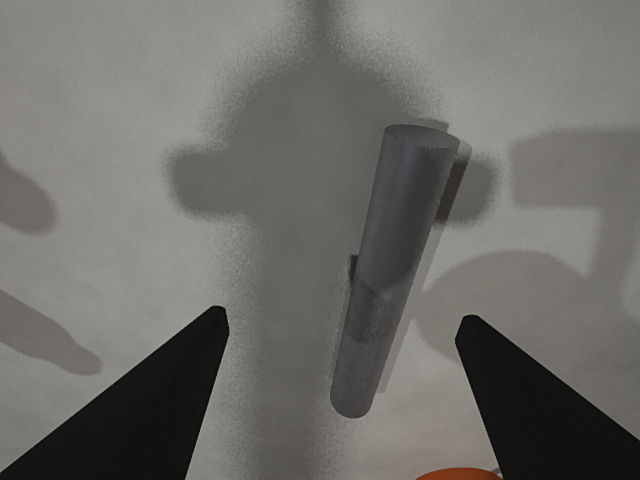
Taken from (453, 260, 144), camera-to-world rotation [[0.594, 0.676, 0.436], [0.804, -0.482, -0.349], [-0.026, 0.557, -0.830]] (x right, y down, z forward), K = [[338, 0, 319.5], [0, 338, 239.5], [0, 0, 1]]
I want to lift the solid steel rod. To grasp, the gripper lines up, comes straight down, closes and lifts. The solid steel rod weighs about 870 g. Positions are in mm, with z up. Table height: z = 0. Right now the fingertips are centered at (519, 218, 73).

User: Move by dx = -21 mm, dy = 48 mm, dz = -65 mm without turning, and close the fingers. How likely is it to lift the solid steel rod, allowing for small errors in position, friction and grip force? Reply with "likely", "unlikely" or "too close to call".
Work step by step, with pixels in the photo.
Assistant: Open fingertips: (319, 111) and (500, 117)
Their height above the table: 8 mm
Way in: clear.
The fingers overlap it by 20 mm from their tips.
They meet a corner or a slope.
That's too steep for friction to hold.
Answer: unlikely

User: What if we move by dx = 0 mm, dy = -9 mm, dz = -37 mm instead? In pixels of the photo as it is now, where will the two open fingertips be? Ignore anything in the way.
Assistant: (235, 260) and (408, 266)

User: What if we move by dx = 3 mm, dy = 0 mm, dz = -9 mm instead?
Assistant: (240, 303) and (453, 311)
